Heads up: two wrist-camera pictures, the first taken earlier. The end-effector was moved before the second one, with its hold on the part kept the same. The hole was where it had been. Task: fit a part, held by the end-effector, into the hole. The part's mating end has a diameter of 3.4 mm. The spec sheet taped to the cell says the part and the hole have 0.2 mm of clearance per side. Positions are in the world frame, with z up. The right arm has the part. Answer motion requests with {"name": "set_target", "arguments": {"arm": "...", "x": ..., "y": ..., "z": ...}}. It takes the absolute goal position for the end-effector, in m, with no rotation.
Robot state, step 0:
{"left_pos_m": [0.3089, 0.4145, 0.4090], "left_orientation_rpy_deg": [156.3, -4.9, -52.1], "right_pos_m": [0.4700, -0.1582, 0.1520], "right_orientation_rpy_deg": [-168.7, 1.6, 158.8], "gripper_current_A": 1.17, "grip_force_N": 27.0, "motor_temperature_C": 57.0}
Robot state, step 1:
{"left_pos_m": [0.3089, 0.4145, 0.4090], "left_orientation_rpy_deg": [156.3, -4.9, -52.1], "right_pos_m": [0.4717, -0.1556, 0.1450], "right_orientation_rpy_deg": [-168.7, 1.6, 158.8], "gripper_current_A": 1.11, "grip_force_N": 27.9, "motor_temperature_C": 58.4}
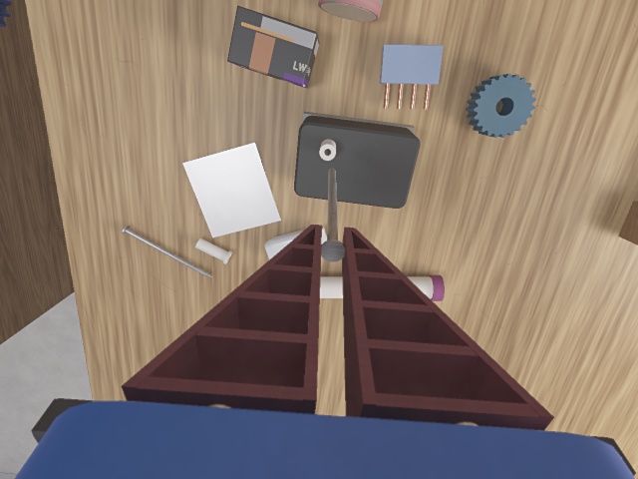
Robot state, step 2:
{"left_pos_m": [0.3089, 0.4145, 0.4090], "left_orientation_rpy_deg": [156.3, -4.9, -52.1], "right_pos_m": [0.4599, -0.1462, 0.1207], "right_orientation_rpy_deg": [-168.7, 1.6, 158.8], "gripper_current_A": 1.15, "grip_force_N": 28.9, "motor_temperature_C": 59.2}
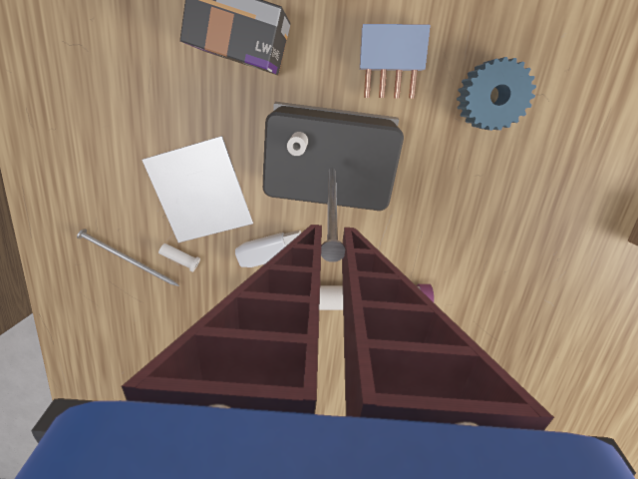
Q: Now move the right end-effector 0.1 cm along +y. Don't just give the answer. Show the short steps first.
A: Now at [0.4599, -0.1462, 0.1207]
Move by [0.0000, 0.0010, 0.0000]
x: 0.4599 + 0.0000 = 0.4599
y: -0.1462 + 0.0010 = -0.1452
z: 0.1207 + 0.0000 = 0.1207
Final answer: {"name": "set_target", "arguments": {"arm": "right", "x": 0.4599, "y": -0.1452, "z": 0.1207}}
